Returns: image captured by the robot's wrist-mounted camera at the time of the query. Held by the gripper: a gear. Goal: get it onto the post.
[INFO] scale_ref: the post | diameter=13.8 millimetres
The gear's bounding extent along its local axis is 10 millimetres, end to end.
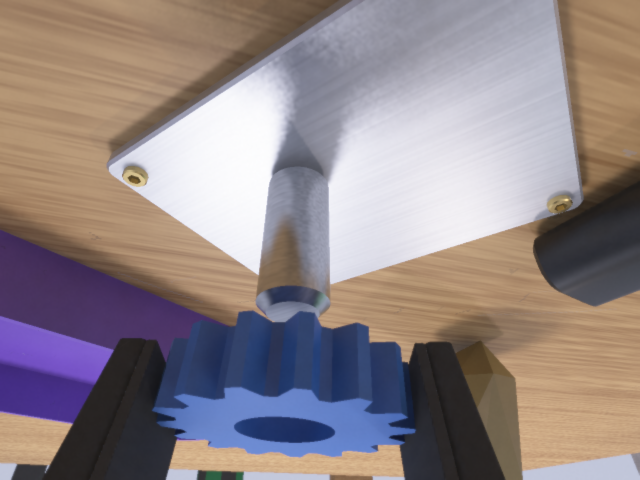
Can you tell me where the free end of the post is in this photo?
[292, 314]

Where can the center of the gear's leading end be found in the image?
[290, 367]

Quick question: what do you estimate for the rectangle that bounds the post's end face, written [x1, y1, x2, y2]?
[265, 301, 319, 325]

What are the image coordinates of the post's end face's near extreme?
[293, 301]

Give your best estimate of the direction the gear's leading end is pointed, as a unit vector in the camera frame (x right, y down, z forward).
[0.03, -0.77, 0.63]

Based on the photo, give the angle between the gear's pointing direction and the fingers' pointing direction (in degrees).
11°

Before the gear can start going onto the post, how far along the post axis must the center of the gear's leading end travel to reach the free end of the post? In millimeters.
9.6 mm

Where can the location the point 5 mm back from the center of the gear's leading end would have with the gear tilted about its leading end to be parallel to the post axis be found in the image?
[288, 398]

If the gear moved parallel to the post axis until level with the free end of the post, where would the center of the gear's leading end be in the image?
[292, 313]

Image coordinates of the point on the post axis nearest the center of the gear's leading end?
[290, 367]

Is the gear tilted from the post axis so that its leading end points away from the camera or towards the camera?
Away

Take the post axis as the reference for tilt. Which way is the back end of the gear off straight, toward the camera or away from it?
Toward the camera, by 3°.

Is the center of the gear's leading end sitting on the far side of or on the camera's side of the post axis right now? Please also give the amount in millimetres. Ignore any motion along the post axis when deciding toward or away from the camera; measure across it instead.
0.0 mm
